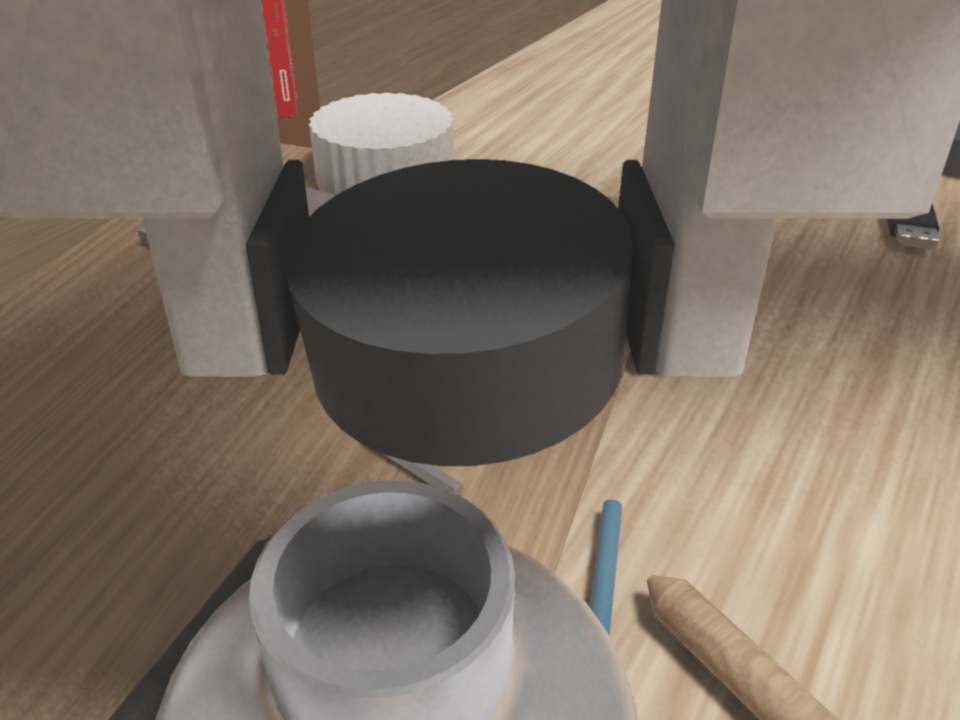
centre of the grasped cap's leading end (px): [467, 351]
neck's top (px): [383, 572]
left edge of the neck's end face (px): [255, 580]
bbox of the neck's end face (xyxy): [255, 480, 508, 688]
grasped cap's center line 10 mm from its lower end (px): [461, 280]
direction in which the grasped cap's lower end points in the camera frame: [0.06, 0.75, 0.66]
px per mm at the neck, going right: 8.5
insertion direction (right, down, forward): [0.00, 0.79, 0.62]
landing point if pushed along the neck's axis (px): [467, 488]
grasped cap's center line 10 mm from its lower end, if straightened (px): [467, 277]
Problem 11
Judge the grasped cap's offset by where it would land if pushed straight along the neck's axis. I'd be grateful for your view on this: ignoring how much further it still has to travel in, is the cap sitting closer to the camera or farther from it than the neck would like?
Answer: farther
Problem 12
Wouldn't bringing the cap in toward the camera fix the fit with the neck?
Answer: Yes
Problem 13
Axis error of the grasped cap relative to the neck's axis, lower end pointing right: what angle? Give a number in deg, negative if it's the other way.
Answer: 4
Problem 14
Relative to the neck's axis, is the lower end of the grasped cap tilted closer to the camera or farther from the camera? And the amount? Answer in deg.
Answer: 3 degrees farther
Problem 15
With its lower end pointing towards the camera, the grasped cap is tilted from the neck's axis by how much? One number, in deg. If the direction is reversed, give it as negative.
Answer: -3
